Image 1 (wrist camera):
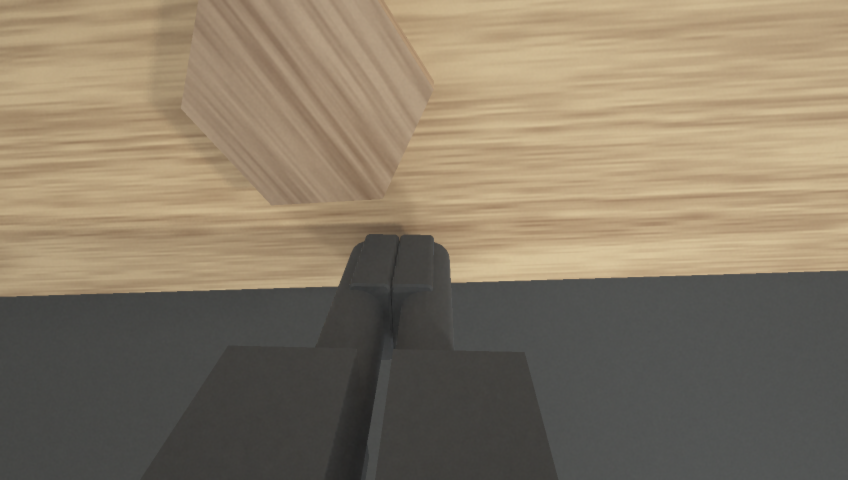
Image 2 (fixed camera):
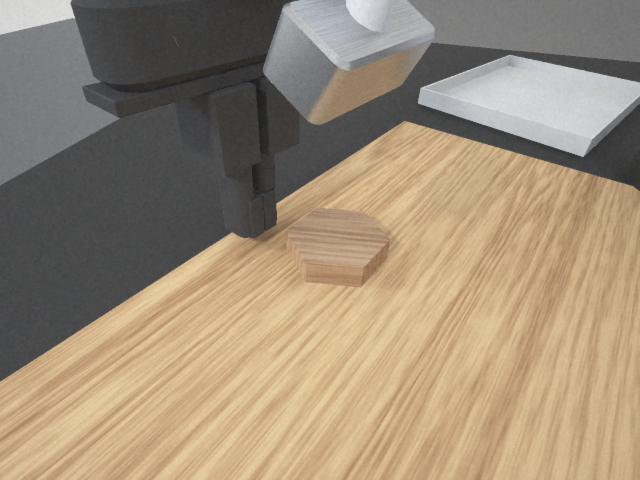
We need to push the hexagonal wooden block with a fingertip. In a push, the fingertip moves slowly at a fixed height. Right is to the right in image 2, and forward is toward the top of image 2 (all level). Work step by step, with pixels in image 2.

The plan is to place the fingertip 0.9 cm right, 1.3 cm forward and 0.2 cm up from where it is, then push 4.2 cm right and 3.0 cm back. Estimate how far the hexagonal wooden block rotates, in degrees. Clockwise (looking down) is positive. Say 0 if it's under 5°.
Center of mass: (337, 244)
Path: (269, 208) to (338, 241)
The line of the push goes through the center of mass.
That leaves almost no lever to turn it.
Answer: 0
